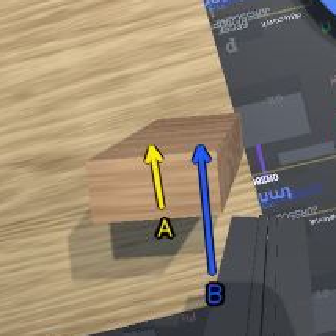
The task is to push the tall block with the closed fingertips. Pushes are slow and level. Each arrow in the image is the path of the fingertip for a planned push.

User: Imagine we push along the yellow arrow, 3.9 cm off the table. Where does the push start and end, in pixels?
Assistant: From [161, 206] to [151, 147]

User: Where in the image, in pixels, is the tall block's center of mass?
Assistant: [182, 155]

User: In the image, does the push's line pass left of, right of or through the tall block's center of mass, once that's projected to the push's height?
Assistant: Left of it

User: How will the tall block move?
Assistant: It slides, and turns clockwise by about 40° (seen from above).
